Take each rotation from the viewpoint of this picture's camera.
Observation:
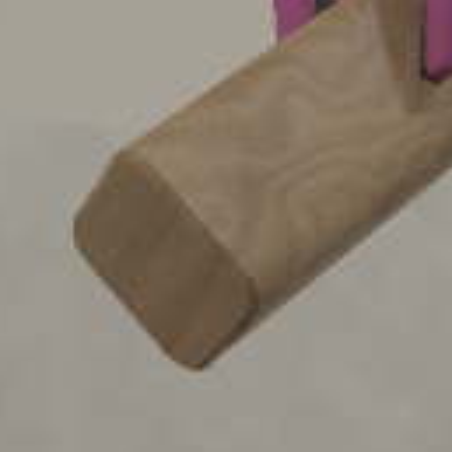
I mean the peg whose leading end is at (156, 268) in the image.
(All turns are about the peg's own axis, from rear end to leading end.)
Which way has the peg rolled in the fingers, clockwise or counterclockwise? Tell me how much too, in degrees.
11 deg counterclockwise
